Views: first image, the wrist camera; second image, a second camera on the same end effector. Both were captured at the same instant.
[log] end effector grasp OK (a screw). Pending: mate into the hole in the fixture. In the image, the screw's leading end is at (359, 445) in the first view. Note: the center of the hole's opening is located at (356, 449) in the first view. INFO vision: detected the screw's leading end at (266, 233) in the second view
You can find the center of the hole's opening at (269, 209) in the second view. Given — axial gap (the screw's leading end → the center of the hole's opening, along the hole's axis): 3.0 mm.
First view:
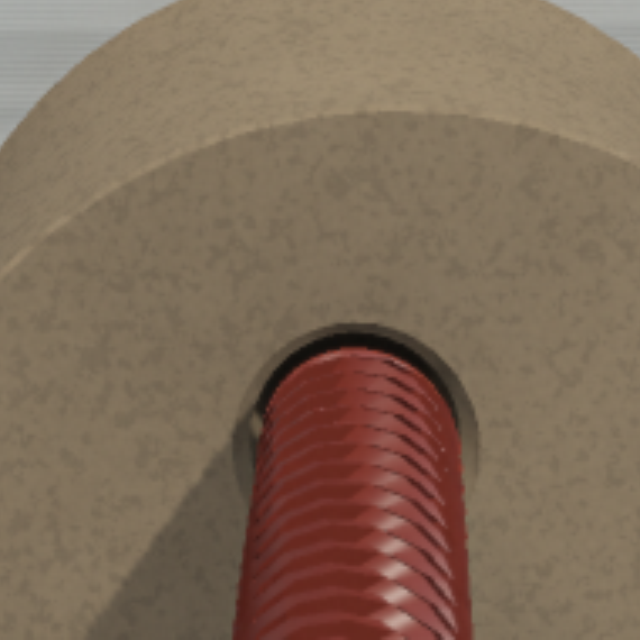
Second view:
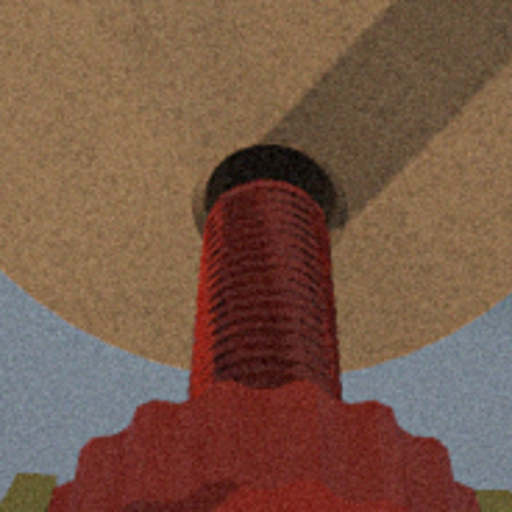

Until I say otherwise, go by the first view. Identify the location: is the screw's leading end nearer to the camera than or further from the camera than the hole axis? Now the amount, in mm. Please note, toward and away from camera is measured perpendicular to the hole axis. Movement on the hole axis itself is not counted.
nearer, 2 mm
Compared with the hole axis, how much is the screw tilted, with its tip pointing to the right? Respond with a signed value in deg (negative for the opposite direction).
5
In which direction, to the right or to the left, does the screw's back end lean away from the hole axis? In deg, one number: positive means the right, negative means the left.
-5
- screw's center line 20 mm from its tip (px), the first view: (354, 601)
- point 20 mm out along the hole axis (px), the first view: (375, 600)
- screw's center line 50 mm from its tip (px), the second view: (264, 490)
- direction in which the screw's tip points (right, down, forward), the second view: [0.00, -0.34, 0.94]
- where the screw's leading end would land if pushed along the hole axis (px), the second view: (268, 221)
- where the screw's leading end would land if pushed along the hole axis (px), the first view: (356, 425)
